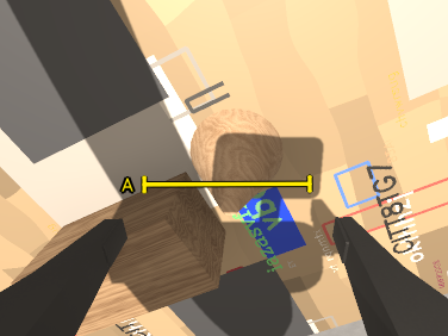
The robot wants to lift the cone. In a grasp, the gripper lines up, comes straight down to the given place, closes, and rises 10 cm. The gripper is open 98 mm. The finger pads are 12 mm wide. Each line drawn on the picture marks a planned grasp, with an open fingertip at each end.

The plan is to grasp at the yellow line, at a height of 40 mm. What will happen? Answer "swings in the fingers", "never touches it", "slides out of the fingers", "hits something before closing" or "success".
success
